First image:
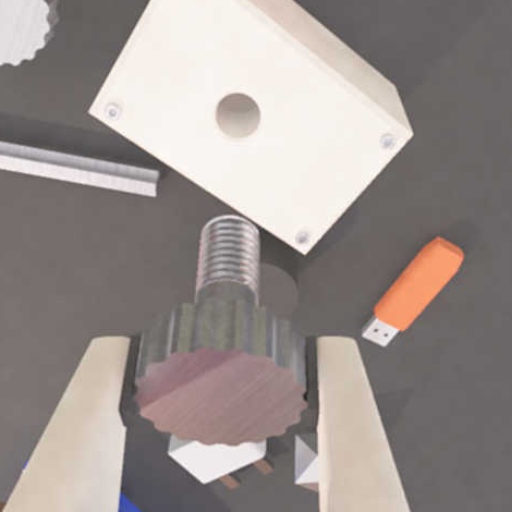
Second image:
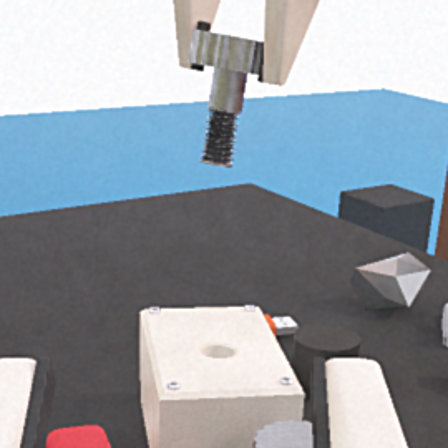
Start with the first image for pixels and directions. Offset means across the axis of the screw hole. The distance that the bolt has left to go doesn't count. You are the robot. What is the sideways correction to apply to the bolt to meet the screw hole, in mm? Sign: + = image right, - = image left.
-1.6 mm
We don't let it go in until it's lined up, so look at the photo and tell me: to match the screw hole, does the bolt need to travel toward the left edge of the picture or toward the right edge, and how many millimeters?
Toward the left edge, 1.6 mm
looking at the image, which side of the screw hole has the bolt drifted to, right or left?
right
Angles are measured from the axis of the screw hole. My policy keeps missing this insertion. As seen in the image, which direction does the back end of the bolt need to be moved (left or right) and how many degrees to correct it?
Left, 2 degrees
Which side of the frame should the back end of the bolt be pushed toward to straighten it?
Left
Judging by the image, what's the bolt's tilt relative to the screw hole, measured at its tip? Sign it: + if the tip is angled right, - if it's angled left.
-2°
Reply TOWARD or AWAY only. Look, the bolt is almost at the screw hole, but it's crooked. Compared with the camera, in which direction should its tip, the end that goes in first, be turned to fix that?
AWAY
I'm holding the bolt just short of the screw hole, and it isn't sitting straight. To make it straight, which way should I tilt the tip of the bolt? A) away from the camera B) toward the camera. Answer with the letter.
A
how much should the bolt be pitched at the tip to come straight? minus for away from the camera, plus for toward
-11°
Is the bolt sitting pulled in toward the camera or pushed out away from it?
Pulled in toward the camera, 2.8 mm.
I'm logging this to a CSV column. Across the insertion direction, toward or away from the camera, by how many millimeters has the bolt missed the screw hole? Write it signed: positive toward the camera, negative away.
2.8
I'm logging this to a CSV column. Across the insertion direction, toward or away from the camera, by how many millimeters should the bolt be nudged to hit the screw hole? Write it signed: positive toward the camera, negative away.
-2.8
